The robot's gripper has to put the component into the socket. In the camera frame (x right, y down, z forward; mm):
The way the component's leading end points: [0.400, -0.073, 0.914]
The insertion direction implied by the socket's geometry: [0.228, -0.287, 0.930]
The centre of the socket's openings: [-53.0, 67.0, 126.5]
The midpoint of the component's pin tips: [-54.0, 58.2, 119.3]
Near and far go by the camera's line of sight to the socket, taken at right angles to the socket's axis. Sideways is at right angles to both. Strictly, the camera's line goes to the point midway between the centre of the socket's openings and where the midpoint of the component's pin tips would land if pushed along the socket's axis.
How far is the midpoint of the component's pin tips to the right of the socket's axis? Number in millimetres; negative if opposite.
-6.5
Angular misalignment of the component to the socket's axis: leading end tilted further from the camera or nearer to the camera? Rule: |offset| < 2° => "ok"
Further
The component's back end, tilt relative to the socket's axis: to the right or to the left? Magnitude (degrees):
16° left
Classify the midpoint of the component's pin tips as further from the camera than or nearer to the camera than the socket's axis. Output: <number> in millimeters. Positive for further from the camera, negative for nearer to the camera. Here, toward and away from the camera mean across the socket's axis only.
-8.4
